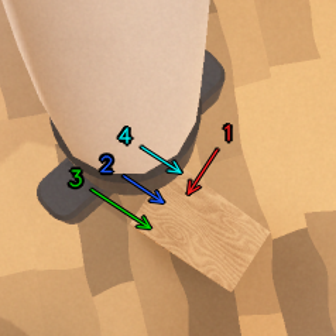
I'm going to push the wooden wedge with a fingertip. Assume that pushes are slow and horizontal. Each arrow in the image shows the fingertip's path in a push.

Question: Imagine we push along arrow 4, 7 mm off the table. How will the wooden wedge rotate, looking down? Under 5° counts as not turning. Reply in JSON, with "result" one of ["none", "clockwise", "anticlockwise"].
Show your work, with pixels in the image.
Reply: The push goes from (141, 147) to (180, 172).
In the image, it goes mostly right.
The center of mass is at (188, 219).
The push's line passes above the center of mass.
Pushing right, above the center of mass, turns it clockwise.
Answer: {"result": "clockwise"}
